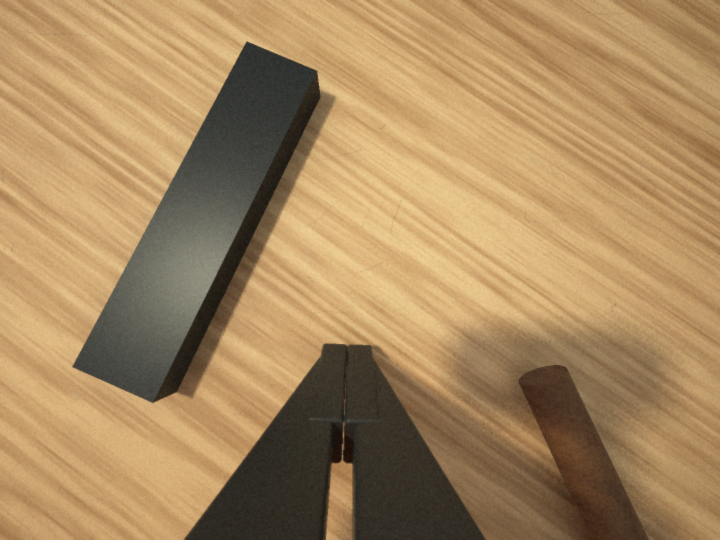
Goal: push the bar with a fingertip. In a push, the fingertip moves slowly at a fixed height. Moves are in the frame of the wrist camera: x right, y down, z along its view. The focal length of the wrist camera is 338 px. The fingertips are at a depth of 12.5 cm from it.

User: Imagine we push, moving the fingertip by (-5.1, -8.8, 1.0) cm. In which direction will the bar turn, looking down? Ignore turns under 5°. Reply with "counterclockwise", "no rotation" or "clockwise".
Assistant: counterclockwise
